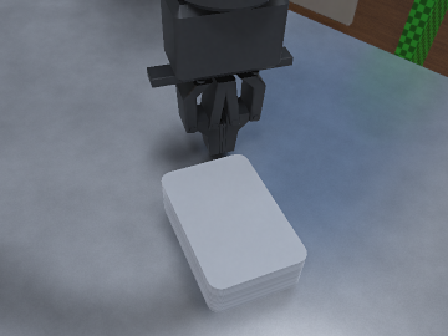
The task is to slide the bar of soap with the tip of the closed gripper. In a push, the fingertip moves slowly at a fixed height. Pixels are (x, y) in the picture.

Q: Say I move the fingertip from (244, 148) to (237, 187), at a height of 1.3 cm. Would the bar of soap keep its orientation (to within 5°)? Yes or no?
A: Yes
